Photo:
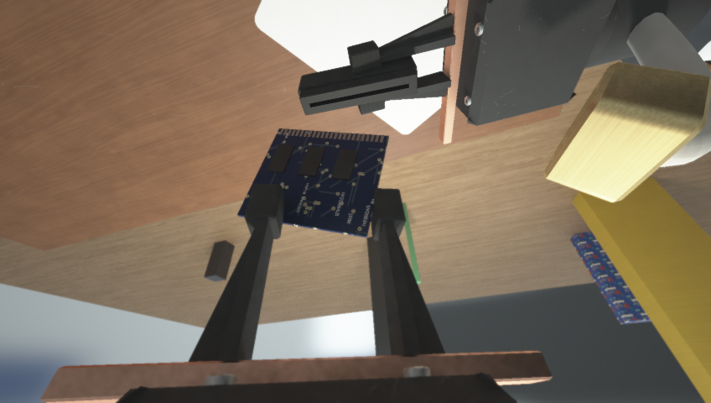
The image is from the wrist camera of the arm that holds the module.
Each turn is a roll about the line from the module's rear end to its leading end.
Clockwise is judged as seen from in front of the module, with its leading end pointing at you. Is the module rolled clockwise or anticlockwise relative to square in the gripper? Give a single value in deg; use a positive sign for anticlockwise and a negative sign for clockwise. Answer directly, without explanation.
-15

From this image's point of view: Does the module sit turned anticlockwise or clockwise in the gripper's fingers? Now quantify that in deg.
Anticlockwise, 15 degrees

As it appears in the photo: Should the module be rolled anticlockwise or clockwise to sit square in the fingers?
Clockwise
